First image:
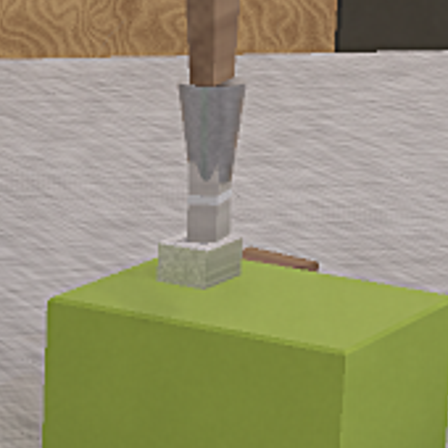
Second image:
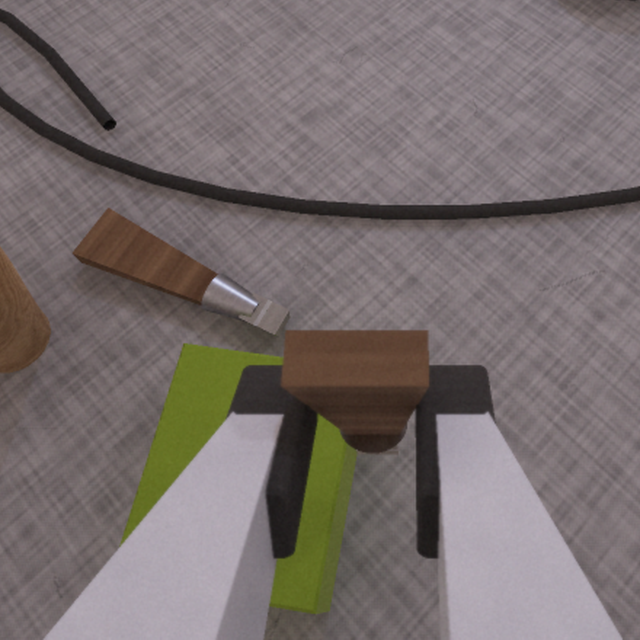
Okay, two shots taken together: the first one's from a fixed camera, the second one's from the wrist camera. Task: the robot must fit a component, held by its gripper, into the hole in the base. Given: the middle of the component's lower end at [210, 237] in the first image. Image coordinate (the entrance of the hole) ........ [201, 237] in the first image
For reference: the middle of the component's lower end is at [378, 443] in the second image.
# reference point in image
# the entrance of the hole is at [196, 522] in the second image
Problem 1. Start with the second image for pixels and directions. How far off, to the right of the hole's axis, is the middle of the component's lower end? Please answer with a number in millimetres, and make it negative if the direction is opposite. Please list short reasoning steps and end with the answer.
Tip at [378, 443], hole at [196, 522]
Gap along the axis ≈ 8.8 mm
Pushed straight in, it lands at [380, 452]
Its miss has a component of 177.8 px to the right
Scale that way ≈ 4.93 px/mm
Offset = 177.8 / 4.93 = 36.1 mm
Answer: +36.1
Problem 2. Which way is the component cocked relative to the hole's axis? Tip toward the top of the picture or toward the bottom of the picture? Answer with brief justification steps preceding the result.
Tip at [378, 443]
50 mm back along its center line: [363, 385]
If it were straight, that would be at [363, 370]
The difference has a component of 14.5 px toward the bottom of the picture
At about 7.52 px/mm, that's 14.5 / 7.52 = 1.9 mm
Its back end leans asin(1.9 / 50) = 2° that way, so its tip points toward the top of the picture
Answer: up
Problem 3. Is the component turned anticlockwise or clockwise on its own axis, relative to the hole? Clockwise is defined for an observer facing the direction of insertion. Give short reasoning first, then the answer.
Across its tip, its midline runs from [358, 443] to [398, 443]
Matched to the hole, that would run from [359, 440] to [398, 446]
So it's rolled about 8° anticlockwise
Answer: anticlockwise
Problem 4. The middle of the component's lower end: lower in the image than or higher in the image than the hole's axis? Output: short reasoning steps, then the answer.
Tip at [378, 443], hole at [196, 522]
Gap along the axis ≈ 8.8 mm
Pushed straight in, it lands at [380, 452]
Its miss has a component of 70.5 px toward the top of the picture
Scale that way ≈ 5.26 px/mm
Offset = 70.5 / 5.26 = 13.4 mm
Answer: higher
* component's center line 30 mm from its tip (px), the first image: [213, 27]
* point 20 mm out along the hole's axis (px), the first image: [207, 111]
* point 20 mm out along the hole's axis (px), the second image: [165, 511]
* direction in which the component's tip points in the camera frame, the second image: [0.00, 0.45, 0.90]
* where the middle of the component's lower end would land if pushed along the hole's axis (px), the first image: [206, 297]
